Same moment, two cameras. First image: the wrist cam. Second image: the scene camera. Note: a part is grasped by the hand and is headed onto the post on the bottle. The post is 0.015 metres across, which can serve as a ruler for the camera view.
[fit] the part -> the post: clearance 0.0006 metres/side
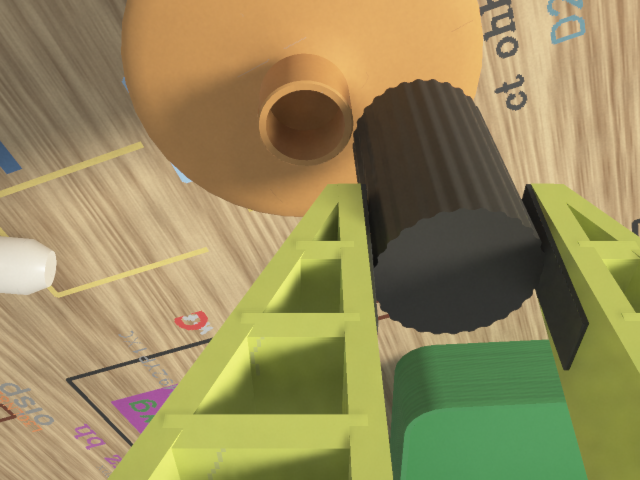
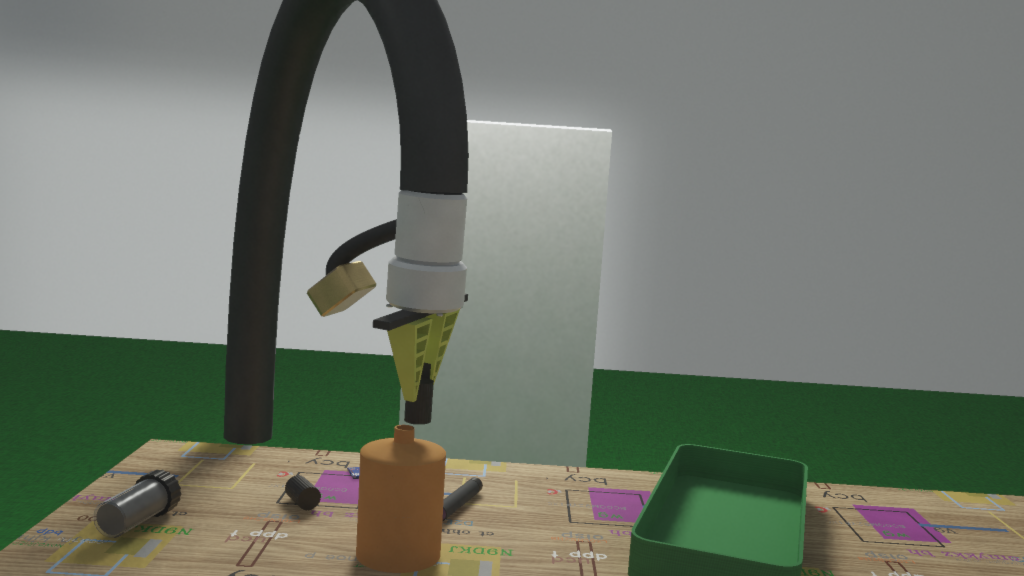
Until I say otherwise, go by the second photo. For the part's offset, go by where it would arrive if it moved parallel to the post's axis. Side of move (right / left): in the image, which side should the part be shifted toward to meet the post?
Left
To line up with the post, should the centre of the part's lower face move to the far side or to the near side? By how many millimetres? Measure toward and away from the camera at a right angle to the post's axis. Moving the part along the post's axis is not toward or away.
near side, 14.9 mm
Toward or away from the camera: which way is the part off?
Away from the camera
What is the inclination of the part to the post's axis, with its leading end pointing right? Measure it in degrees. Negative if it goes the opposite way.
-0.8
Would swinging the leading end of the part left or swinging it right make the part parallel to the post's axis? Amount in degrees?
right, 0.8°
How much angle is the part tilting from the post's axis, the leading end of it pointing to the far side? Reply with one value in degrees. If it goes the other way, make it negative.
0.4
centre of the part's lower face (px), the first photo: [417, 139]
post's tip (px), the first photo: [305, 126]
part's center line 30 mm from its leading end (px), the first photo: [455, 269]
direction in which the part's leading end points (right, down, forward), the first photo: [-0.03, -0.64, 0.77]
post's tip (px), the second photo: [404, 427]
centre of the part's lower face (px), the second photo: [417, 420]
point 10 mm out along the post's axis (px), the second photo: [405, 414]
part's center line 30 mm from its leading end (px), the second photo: [420, 382]
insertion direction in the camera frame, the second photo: [-0.07, 0.99, 0.14]
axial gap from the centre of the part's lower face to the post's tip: 1.2 mm
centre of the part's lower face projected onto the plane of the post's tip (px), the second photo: [417, 422]
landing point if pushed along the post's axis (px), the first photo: [416, 135]
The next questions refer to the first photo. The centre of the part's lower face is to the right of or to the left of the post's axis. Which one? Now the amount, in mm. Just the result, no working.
right, 16.8 mm
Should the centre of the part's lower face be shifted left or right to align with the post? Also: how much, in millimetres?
left, 16.8 mm
